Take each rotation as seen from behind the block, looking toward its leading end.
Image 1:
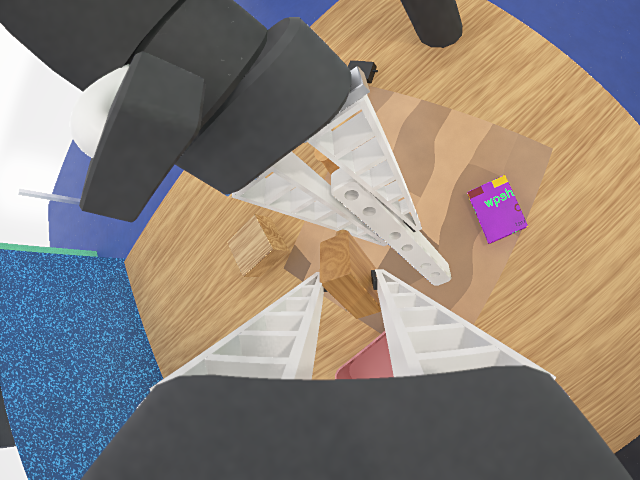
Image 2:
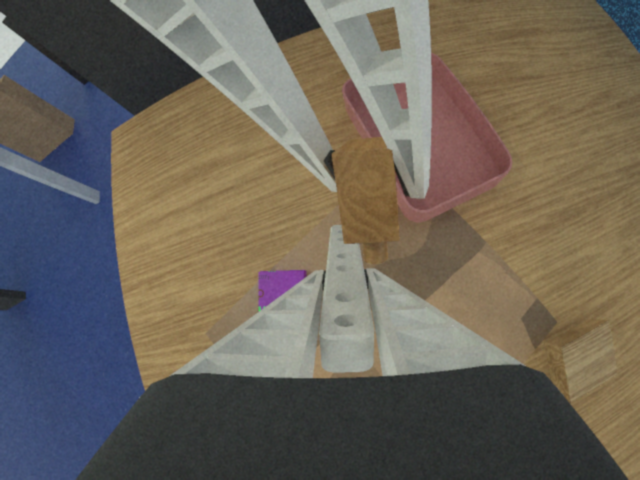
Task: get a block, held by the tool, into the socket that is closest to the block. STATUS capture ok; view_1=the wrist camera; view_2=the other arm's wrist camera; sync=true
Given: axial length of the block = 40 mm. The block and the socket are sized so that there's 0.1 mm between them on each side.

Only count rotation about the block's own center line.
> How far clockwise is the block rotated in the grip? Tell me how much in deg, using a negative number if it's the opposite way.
-26.2
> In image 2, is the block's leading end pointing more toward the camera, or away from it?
away
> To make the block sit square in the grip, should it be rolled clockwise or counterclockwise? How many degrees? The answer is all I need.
26.2° clockwise
